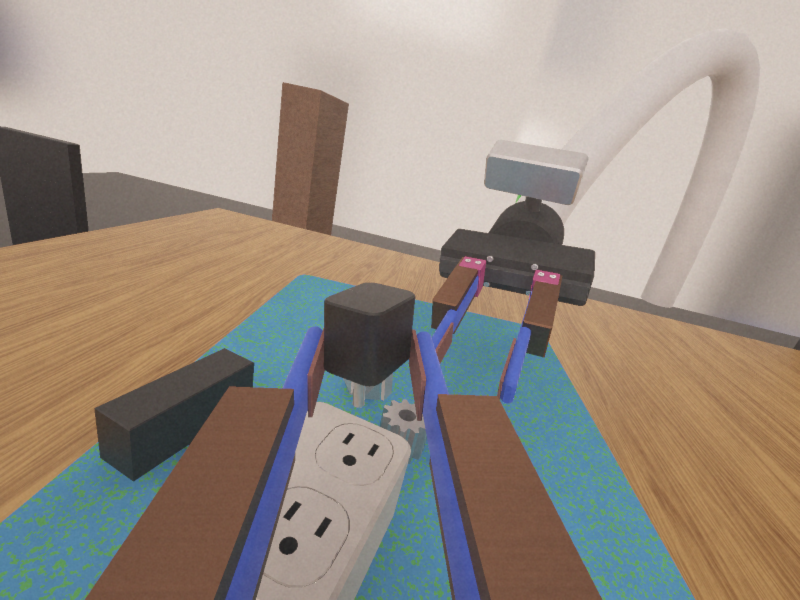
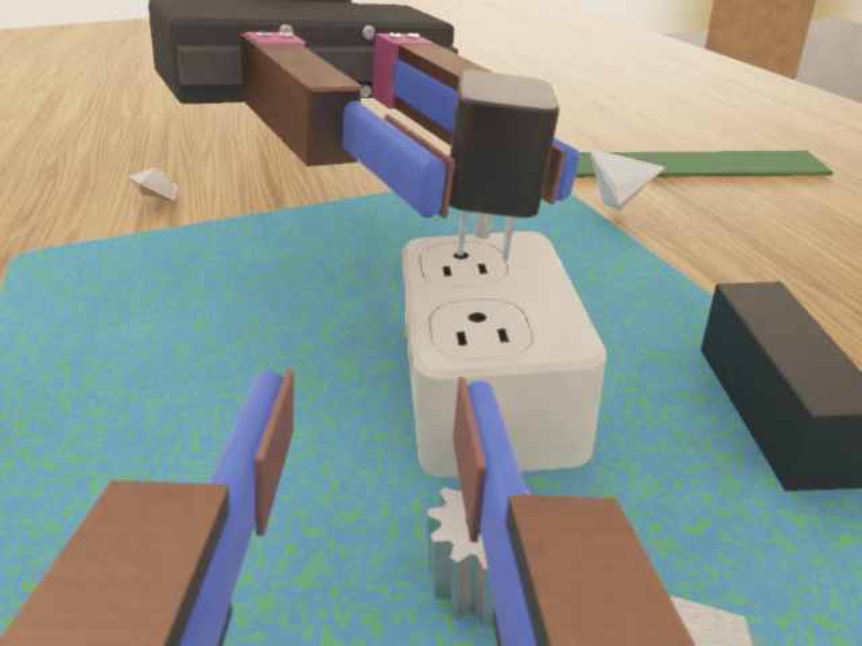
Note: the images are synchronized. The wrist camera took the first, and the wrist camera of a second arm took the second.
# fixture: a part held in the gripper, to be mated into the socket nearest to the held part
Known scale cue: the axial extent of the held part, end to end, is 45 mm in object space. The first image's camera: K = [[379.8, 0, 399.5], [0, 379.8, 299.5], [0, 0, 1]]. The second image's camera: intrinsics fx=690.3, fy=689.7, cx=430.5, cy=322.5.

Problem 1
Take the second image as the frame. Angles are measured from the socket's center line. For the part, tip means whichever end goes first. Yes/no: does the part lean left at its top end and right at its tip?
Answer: no

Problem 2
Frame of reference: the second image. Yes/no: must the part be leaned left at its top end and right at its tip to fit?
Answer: yes

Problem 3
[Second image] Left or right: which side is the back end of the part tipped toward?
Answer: Right

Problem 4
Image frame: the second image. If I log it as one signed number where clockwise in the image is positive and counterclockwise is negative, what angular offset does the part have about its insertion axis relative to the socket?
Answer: 8°

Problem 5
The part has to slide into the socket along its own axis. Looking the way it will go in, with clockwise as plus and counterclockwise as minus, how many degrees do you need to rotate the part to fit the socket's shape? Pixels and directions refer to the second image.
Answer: -8°
